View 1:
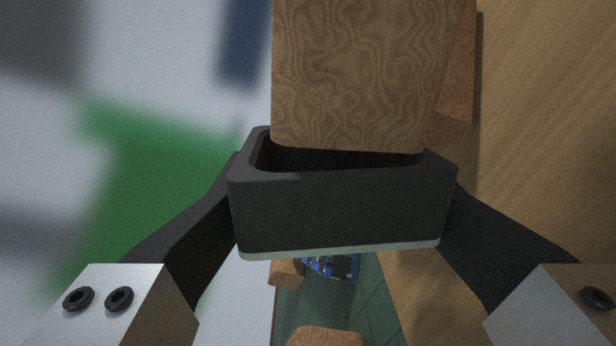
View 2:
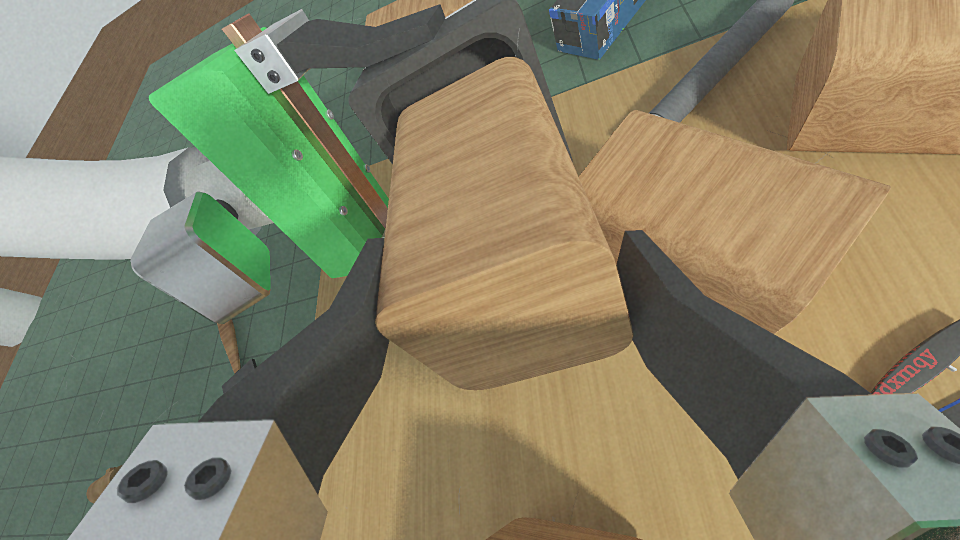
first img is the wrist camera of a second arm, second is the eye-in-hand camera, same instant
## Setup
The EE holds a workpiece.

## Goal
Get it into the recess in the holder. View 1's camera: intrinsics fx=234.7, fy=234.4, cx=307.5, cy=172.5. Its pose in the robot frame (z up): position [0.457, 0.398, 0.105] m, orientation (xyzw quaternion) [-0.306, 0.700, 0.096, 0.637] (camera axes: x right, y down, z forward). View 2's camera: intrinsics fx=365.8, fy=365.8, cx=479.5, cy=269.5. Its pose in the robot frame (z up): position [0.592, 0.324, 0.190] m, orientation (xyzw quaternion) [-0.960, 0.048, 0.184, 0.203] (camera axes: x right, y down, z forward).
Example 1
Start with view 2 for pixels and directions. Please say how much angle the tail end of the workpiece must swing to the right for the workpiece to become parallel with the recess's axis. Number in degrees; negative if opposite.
-2.0
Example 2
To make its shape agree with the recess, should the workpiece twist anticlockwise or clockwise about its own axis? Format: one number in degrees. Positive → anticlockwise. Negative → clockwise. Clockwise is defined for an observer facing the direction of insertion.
+1.3
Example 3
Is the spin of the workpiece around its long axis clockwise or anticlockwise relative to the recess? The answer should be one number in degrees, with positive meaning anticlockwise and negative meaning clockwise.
-1.3
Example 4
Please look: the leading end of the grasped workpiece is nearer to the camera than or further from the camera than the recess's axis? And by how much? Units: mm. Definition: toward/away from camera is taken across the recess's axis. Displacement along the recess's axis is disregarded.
3.2 mm further
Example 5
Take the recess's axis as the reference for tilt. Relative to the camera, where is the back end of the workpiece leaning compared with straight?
Away from the camera
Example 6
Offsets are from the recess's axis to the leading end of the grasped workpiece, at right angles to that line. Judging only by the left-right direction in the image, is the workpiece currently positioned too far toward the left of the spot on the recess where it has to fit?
No
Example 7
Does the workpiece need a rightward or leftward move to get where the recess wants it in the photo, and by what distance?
Leftward, 5.4 mm
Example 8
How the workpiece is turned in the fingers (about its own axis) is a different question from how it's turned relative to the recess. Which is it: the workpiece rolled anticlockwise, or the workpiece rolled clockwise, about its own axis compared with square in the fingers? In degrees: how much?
24.3° anticlockwise
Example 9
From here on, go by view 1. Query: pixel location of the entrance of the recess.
[328, 141]
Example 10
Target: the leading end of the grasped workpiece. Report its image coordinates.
[338, 130]
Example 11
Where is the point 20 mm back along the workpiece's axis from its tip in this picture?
[345, 81]
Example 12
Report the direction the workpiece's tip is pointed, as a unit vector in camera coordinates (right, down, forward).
[-0.08, 0.91, 0.40]
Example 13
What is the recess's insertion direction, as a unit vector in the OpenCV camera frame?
[0.02, 0.91, 0.41]
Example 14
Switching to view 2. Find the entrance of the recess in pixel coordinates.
[468, 135]
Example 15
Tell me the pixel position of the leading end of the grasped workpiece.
[483, 145]
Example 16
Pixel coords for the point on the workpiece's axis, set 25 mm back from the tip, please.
[489, 182]
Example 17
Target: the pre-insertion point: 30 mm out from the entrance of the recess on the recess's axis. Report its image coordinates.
[471, 173]
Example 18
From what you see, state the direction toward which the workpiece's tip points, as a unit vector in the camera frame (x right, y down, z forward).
[-0.09, -0.76, 0.64]
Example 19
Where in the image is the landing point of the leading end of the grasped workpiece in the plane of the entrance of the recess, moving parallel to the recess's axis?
[482, 141]
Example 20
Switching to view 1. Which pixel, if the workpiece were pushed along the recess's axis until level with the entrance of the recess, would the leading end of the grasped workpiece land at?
[338, 138]
